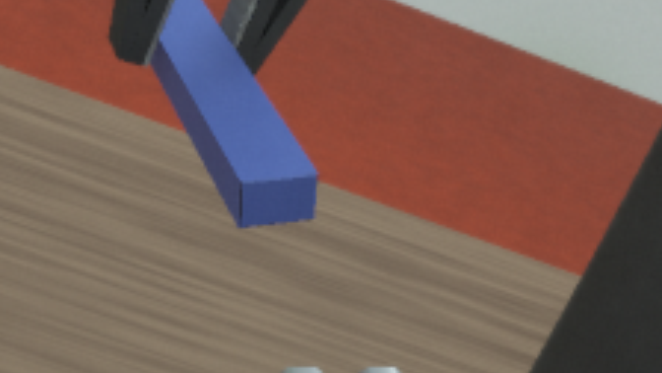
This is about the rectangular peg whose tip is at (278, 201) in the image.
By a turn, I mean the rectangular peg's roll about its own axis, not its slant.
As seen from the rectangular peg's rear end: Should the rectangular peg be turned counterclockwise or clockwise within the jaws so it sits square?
counterclockwise
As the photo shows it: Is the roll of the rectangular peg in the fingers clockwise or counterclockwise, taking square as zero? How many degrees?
counterclockwise, 21 degrees
